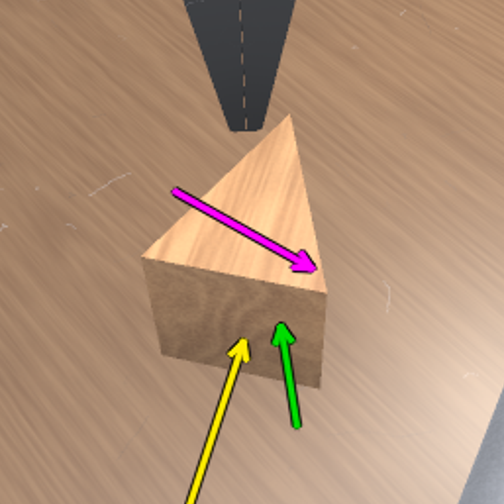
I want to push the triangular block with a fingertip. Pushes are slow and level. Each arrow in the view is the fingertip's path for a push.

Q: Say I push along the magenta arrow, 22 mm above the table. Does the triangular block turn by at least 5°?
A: Yes
